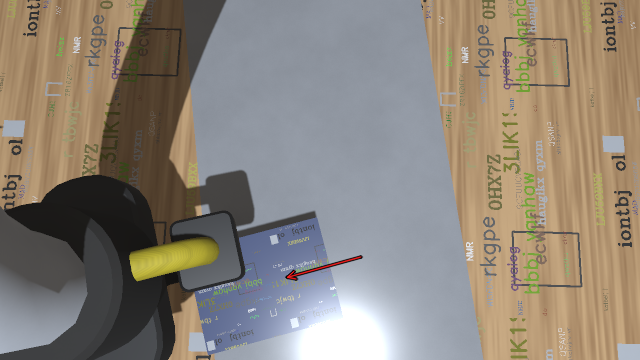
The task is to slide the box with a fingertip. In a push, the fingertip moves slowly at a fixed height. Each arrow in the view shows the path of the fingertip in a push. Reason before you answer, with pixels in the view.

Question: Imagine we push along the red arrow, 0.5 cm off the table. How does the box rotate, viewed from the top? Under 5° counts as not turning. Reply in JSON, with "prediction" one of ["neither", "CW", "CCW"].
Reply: Center of mass: (265, 283)
Path: (360, 256) to (287, 277)
The line of the push goes through the center of mass.
That leaves almost no lever to turn it.
Answer: {"prediction": "neither"}
